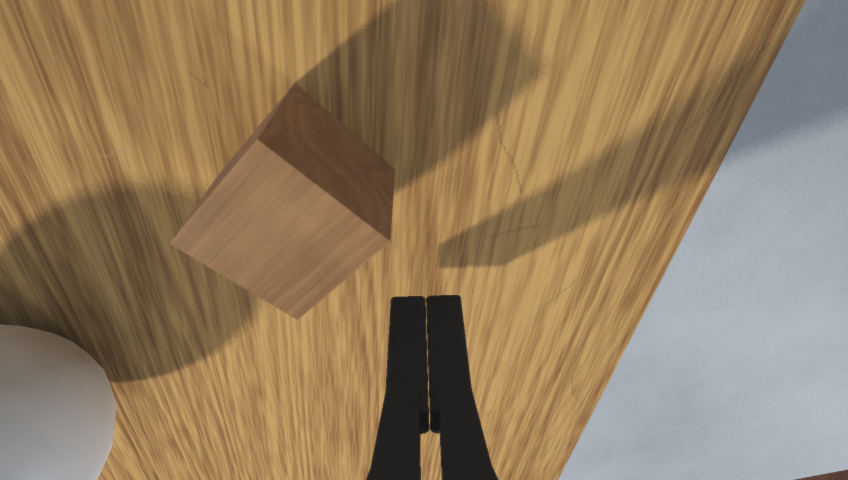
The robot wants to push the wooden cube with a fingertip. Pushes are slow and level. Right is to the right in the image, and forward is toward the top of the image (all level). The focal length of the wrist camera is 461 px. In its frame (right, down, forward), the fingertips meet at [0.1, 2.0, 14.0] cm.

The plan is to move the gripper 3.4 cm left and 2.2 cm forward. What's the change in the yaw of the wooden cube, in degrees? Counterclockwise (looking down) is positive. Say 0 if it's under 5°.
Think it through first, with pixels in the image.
The push goes from [426, 306] to [302, 250].
In the image, it goes mostly left.
The center of mass is at [296, 201]. Projected to the push's height, it's at [299, 193].
The push's line passes below the center of mass.
Pushing left, below the center of mass, turns it clockwise.
Answer: -30
